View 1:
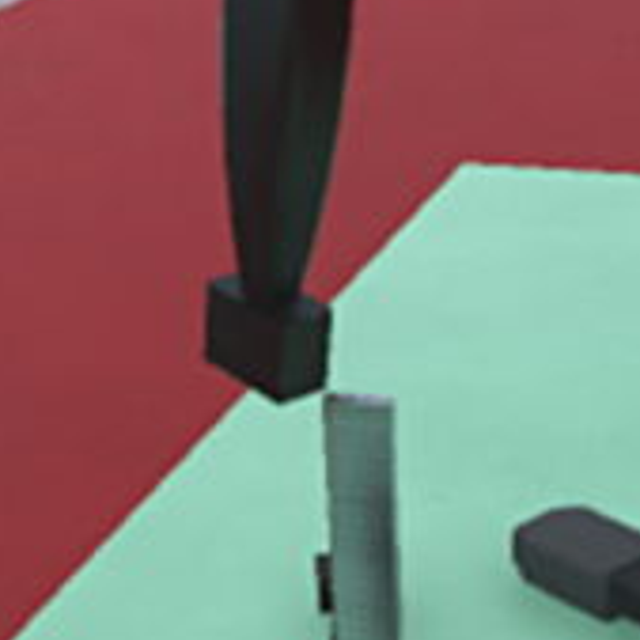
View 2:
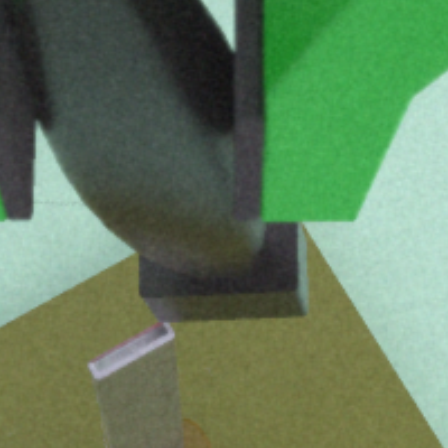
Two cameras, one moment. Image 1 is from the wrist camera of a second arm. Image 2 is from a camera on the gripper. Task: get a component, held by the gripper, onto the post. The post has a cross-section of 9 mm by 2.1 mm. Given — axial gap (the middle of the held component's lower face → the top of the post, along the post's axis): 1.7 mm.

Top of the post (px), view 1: (357, 394)
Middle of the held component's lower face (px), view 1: (264, 375)
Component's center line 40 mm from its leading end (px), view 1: (284, 60)
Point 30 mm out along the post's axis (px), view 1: (346, 157)
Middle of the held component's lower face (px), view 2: (231, 279)
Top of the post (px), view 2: (131, 348)
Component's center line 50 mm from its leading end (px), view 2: (152, 119)
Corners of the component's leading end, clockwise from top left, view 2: (156, 243), (306, 236), (308, 317), (157, 323)
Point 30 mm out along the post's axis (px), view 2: (114, 254)
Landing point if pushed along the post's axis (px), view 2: (231, 285)
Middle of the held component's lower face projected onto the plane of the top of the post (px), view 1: (265, 387)

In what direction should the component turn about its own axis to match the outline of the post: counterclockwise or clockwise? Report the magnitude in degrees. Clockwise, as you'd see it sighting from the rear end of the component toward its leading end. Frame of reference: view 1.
Counterclockwise, 29 deg

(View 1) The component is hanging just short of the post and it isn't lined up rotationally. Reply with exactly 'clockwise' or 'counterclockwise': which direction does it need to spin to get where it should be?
counterclockwise

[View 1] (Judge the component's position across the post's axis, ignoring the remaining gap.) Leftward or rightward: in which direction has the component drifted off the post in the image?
Leftward

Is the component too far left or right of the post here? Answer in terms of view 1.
left

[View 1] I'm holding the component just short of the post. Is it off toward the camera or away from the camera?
It's off away from the camera.

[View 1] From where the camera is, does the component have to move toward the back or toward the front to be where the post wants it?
front

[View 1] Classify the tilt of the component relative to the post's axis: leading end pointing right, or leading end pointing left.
Left

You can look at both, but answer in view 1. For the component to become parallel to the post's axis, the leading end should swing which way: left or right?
Right

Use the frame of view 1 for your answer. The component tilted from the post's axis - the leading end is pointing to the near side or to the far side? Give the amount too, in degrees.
Far side, 3 deg

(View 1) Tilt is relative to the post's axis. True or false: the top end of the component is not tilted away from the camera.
True

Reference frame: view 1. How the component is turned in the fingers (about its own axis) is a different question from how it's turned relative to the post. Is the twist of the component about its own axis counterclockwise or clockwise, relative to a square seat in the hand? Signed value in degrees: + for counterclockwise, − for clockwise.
1

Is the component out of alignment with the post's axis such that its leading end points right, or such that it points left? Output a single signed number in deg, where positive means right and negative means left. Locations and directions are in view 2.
7

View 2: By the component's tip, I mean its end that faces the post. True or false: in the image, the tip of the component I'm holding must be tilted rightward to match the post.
False
